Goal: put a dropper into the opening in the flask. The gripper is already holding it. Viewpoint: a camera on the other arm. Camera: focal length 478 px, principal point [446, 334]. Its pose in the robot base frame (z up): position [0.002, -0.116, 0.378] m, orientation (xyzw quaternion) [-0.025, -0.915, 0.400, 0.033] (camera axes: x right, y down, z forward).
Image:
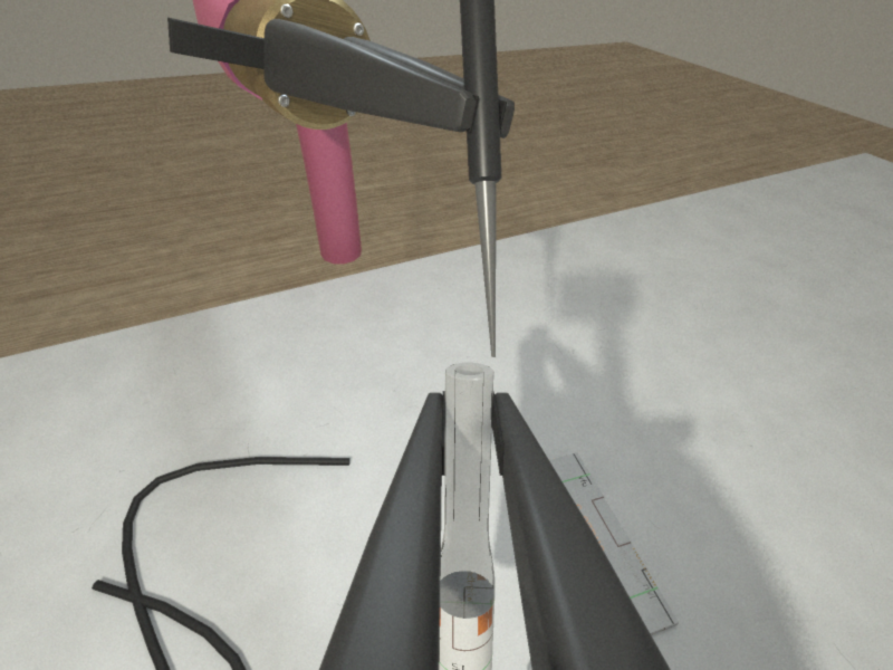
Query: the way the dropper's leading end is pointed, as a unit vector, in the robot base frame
[-0.05, 0.57, -0.82]
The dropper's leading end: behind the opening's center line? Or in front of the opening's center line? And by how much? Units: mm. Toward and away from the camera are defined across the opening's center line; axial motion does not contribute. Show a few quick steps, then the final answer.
Leading end at [493, 357], opening at [469, 370]
Gap along the axis ≈ 2.3 mm
Pushed straight in, it lands at [493, 364]
Its miss has a component of 6.8 px away from the viewer
Scale that way ≈ 1.09 px/mm
Offset = 6.8 / 1.09 = 6.2 mm
Answer: Behind, 6.2 mm
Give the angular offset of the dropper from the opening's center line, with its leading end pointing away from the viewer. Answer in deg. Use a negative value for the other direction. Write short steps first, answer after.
If it were straight, the dropper would be seen about 71° from end-on
It's seen about 79° from end-on
Its back end leans 79 - 71 = 8° away from the viewer, so its leading end points toward the viewer
Answer: -8
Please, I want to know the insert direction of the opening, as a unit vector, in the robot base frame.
[0.00, 0.45, -0.89]
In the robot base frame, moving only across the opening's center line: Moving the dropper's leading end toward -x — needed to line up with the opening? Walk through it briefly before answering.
Move to the right ≈ -7.3 mm, along [-0.99, 0.14, 0.07]
Move away from the viewer ≈ -6.2 mm, along [-0.16, -0.88, -0.44]
x: -7.3 × -0.99 + -6.2 × -0.16 = 8.2 mm
Answer: No
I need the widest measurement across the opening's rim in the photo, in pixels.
29 px
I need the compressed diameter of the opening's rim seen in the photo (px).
10 px
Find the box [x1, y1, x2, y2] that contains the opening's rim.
[455, 365, 483, 375]
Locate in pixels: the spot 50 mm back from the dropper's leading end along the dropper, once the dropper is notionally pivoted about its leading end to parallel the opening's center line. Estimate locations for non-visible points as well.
[499, 191]
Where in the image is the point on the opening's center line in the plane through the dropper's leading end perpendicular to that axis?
[469, 362]
